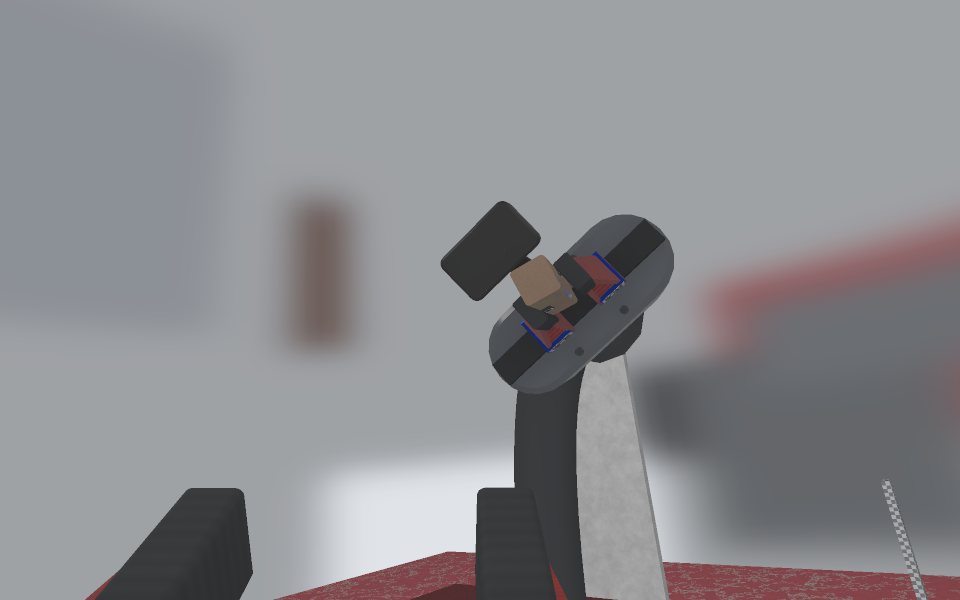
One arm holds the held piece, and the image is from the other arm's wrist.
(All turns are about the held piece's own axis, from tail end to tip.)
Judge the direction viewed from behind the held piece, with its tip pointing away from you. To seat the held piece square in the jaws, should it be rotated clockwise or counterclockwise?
clockwise
